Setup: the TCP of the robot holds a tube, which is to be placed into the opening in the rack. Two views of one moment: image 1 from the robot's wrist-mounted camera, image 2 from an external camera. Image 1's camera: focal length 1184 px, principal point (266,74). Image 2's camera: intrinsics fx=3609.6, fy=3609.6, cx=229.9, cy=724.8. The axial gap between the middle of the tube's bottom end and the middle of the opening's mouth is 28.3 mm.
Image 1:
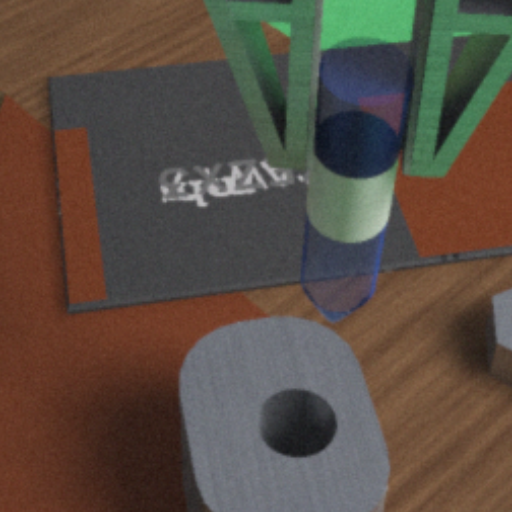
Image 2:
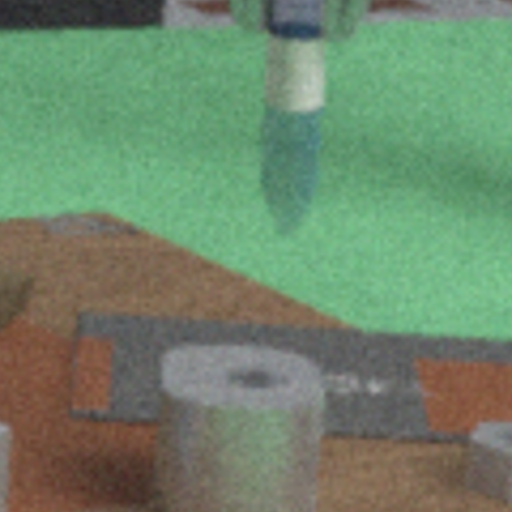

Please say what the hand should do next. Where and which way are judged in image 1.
Swing the tube's top 8.8 degrees farther from the camera, pivoting on its tip. Move the tube 4.1 mm left and 1.2 mm farther from the camera. Then slide it straight in.
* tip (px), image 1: (333,314)
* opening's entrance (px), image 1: (296,422)
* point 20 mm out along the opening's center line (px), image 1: (302,342)
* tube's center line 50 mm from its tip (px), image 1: (365,78)
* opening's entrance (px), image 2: (254,378)
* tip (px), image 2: (285,233)
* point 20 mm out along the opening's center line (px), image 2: (262,273)
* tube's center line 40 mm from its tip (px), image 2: (297,23)
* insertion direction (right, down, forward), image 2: [-0.07, 0.93, 0.37]
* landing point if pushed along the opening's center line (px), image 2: (274,383)
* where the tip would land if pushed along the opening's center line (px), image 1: (322,431)

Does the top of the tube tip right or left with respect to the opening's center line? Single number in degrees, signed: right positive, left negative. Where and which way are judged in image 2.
-1.2
